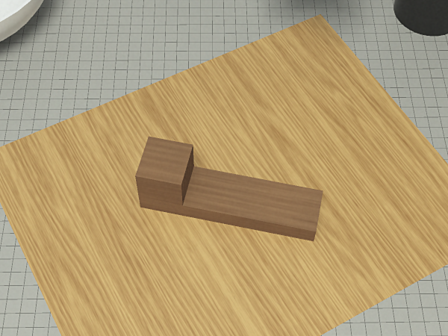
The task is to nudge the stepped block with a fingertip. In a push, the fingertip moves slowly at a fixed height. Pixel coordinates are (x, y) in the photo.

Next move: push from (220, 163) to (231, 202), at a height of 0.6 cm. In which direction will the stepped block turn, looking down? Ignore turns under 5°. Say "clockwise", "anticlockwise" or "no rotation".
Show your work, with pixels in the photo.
In the photo, it goes mostly down.
The center of mass is at (210, 190). Projected to the push's height, it's at (210, 196).
The push's line passes right of the center of mass.
Pushing down, right of the center of mass, turns it clockwise.
Answer: clockwise
